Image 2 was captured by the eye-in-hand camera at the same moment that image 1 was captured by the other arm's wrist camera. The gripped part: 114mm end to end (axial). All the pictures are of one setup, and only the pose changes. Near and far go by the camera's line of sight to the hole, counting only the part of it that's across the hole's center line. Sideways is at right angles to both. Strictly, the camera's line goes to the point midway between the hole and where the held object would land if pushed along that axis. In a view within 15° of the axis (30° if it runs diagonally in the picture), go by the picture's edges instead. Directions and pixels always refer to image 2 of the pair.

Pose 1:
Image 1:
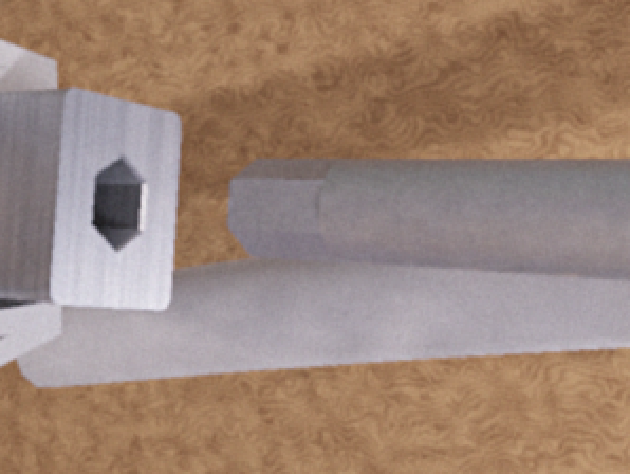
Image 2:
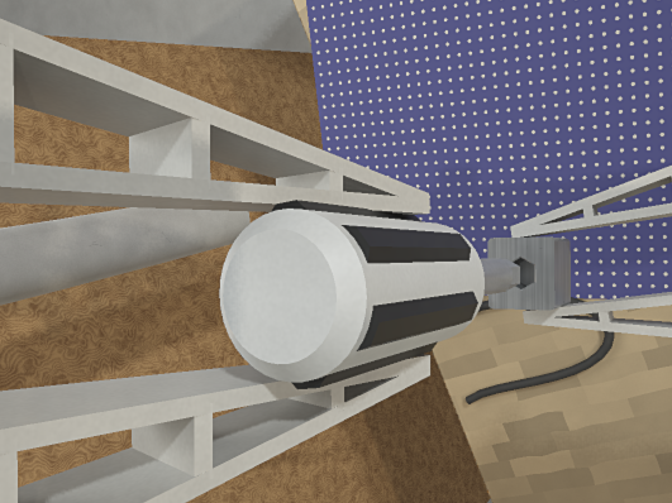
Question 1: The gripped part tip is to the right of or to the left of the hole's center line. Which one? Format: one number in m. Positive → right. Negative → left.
0.0000
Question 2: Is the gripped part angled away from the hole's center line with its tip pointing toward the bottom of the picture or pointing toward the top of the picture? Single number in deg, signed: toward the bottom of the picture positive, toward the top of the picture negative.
0
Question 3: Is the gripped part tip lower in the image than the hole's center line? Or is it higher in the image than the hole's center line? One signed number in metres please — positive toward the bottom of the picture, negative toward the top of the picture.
0.0000
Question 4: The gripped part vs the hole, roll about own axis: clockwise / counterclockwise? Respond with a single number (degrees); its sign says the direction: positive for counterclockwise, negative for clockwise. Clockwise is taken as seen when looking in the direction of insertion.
0
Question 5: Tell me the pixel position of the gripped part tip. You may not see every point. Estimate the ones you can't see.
[506, 274]
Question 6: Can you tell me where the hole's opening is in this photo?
[520, 273]
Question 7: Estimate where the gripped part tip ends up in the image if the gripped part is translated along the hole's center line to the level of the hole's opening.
[520, 273]
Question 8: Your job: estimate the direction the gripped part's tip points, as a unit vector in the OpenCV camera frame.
[0.43, -0.01, 0.90]

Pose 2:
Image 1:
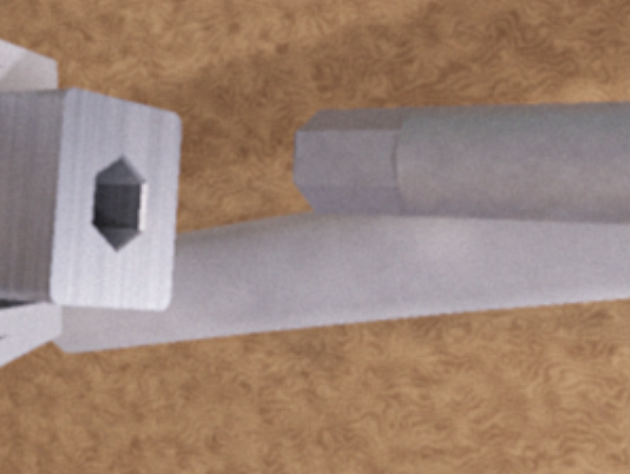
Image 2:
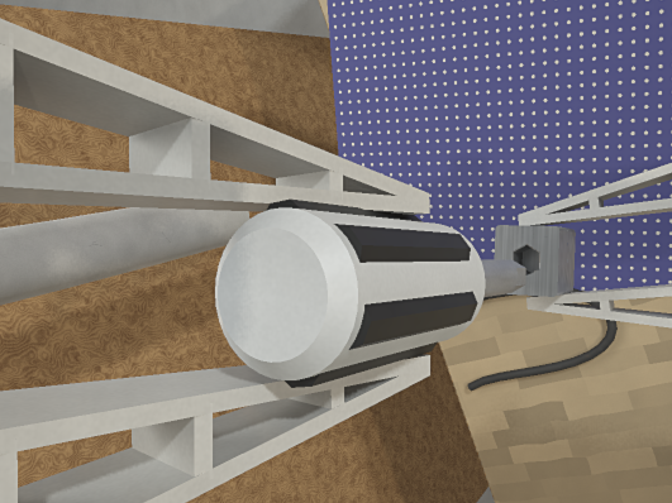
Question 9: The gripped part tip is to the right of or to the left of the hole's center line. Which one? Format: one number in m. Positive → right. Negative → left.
0.0025
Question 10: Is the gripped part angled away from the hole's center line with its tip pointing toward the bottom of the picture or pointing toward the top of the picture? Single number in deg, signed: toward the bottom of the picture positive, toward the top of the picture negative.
0
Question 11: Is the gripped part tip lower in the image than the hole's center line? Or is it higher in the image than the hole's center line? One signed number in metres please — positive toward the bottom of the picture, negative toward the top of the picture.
0.0043
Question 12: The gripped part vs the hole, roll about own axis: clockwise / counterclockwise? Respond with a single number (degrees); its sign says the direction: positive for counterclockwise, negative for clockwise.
2
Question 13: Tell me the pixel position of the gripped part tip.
[512, 276]
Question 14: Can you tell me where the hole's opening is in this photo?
[525, 260]
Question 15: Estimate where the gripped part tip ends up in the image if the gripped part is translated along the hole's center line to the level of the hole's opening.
[533, 274]
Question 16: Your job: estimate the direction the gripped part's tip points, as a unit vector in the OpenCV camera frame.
[0.46, 0.00, 0.89]

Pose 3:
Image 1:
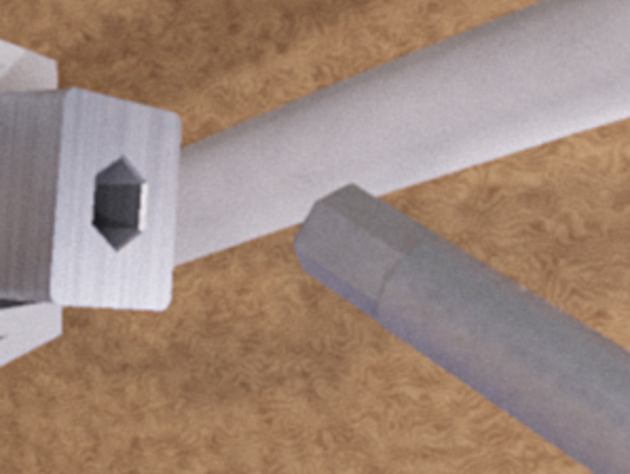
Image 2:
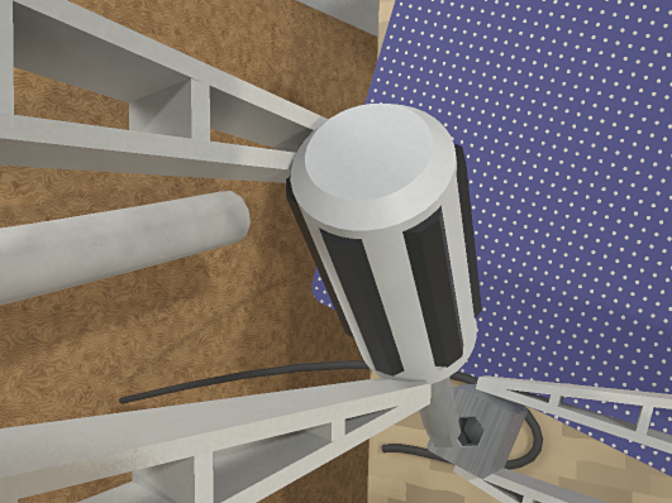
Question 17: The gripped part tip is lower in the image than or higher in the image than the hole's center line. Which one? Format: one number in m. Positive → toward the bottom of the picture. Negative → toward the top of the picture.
-0.0015
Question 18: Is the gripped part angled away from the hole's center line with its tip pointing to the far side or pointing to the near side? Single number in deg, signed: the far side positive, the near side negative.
20
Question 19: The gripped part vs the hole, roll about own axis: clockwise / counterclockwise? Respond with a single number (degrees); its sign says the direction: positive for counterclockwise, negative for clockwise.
0
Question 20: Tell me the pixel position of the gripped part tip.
[443, 433]
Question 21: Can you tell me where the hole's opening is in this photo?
[468, 431]
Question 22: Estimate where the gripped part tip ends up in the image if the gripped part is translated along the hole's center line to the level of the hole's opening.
[467, 426]
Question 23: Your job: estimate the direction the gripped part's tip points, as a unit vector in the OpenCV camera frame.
[0.17, 0.56, 0.81]

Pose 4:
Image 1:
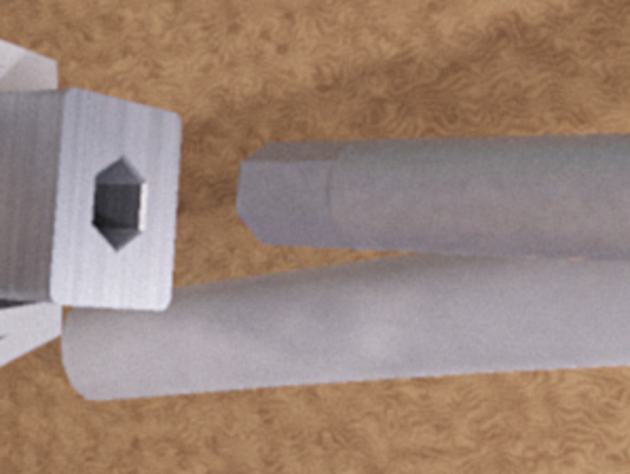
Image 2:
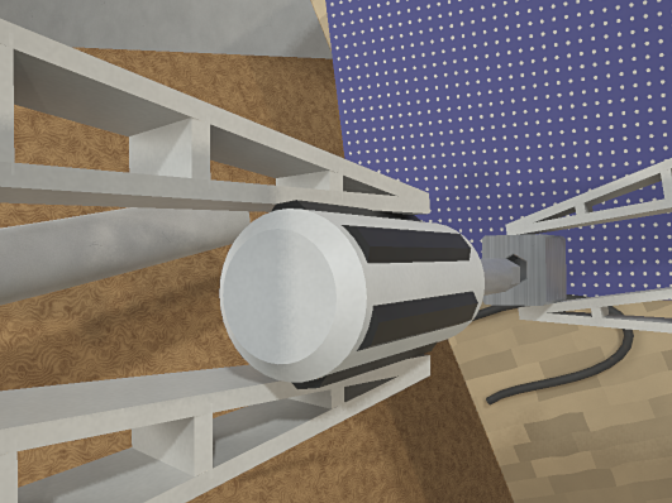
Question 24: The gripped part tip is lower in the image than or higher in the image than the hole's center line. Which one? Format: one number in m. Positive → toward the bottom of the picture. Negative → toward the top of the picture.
0.0013
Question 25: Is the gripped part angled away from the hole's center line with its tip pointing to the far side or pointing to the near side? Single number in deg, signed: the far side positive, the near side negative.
3
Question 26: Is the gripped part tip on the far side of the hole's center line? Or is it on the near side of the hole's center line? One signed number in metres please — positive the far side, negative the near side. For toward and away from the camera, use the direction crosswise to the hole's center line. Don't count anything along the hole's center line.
-0.0043
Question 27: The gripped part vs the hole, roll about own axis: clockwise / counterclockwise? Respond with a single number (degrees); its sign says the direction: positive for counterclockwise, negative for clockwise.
0
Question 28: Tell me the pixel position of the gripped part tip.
[506, 274]
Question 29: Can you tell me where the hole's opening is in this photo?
[513, 270]
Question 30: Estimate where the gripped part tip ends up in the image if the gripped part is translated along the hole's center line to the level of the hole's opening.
[527, 273]
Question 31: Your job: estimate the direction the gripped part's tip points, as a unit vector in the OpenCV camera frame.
[0.43, -0.01, 0.90]

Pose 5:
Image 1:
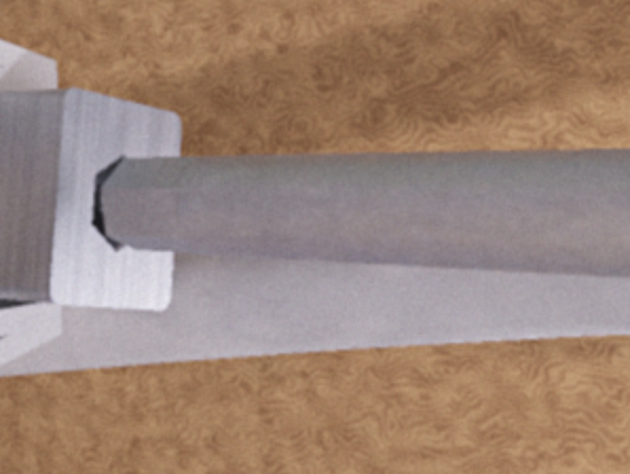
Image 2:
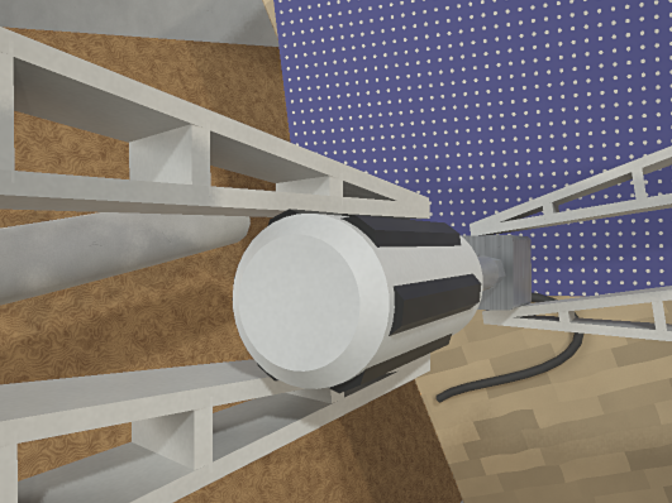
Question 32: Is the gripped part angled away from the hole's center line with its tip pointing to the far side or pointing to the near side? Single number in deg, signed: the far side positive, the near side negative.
2
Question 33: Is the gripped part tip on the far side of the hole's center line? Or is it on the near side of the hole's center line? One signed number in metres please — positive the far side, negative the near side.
-0.0047
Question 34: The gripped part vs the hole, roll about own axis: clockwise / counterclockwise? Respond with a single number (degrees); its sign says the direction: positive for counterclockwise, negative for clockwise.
16
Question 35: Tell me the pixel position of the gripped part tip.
[490, 271]
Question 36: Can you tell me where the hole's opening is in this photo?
[478, 272]
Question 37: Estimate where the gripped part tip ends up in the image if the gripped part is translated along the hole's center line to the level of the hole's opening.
[494, 271]
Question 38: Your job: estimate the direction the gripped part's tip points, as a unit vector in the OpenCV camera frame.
[0.37, -0.02, 0.93]

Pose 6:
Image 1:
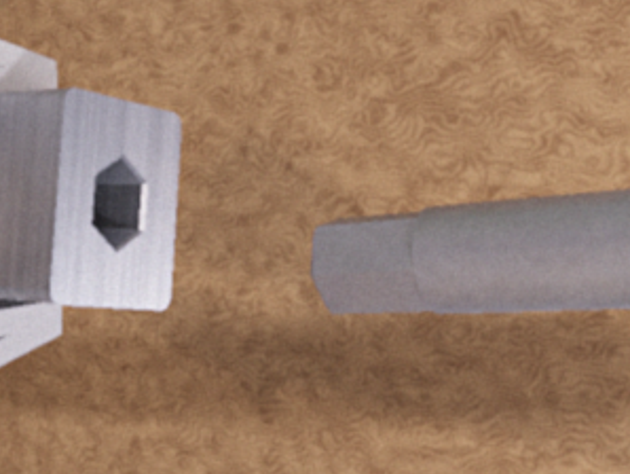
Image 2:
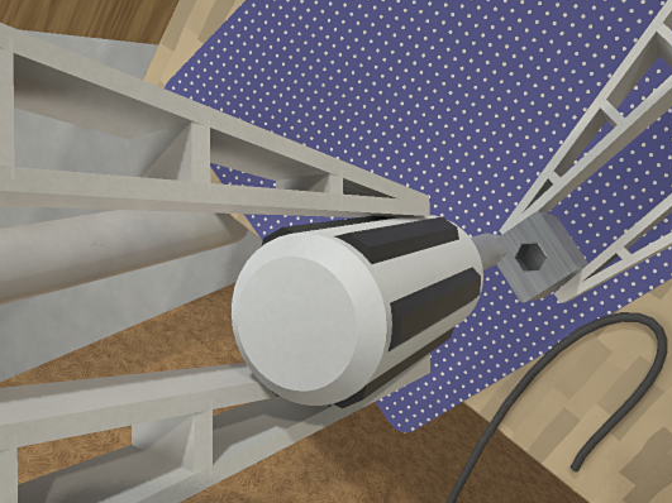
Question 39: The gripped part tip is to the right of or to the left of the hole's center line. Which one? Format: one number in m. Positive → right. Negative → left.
-0.0051
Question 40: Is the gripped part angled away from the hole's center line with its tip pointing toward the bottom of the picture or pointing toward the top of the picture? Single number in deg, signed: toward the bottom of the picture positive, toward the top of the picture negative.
-6
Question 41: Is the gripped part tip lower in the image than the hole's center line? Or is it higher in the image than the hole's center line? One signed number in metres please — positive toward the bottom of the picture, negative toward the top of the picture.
-0.0027
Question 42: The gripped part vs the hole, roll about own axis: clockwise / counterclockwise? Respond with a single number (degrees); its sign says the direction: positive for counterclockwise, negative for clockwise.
-16
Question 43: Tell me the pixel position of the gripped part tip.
[492, 248]
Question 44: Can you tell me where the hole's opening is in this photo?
[530, 257]
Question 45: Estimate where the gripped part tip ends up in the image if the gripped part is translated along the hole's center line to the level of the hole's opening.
[514, 248]
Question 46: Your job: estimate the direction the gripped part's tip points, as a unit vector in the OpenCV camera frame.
[0.38, -0.11, 0.92]
